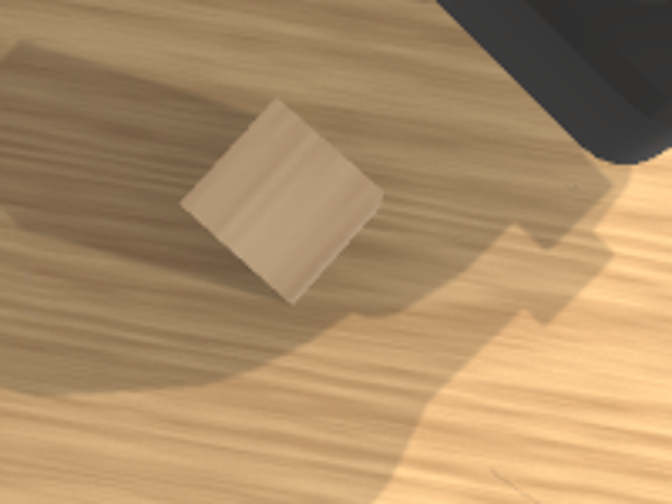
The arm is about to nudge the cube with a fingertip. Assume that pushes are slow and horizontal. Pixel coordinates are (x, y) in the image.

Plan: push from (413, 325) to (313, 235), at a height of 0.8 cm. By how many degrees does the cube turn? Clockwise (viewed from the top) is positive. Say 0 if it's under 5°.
0
